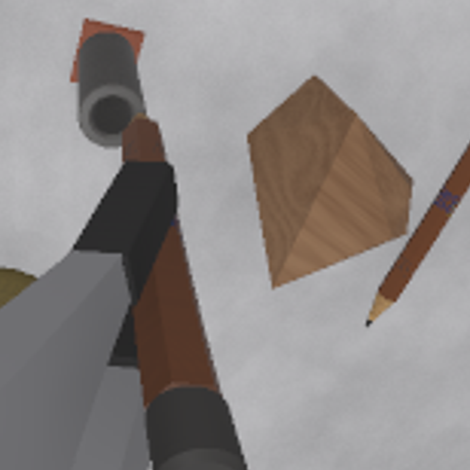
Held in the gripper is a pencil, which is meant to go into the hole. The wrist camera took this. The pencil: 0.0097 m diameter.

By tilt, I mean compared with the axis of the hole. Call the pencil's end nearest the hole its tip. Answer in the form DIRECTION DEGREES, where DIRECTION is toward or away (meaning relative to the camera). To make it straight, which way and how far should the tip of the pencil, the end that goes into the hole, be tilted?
toward 7

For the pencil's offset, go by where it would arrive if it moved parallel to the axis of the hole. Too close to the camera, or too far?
Too close.

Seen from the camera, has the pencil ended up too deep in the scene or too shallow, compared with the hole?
Too shallow

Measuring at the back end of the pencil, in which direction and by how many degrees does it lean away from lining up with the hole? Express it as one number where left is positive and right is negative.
+2°

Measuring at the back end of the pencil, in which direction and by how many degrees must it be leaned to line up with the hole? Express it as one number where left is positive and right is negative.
-2°

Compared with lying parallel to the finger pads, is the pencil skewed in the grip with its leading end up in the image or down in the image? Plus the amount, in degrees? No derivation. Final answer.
Down, 6°
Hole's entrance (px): [112, 117]
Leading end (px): [140, 112]
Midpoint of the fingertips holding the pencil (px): [160, 233]
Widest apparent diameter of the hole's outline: 41 px
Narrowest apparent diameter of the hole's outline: 38 px
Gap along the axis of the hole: 6.2 mm
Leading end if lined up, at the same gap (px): [113, 128]
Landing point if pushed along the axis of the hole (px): [138, 102]
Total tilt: 7°
